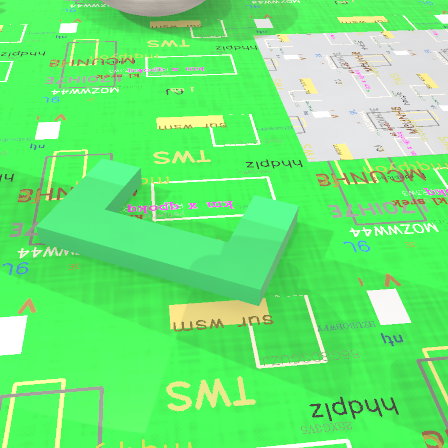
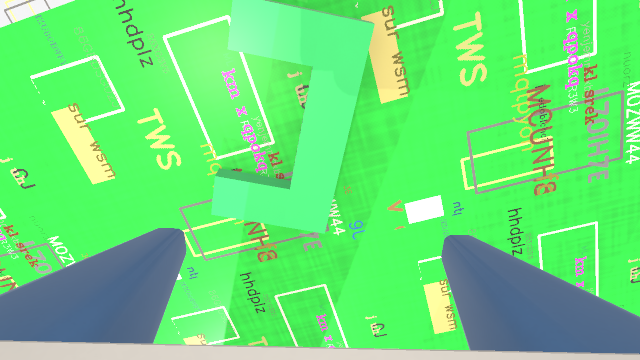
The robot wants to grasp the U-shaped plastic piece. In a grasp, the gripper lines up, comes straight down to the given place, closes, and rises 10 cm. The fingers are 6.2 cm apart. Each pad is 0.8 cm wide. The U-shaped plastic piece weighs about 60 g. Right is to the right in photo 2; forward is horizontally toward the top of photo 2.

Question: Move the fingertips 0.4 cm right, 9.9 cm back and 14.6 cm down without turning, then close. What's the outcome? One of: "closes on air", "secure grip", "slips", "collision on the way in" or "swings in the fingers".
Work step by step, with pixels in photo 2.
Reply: Open fingertips: [277, 243] and [371, 245]
Their height above the table: 0.5 cm
Way in: clear.
Between the pads: nothing. They close 0.8 cm to the side of it.
Answer: closes on air
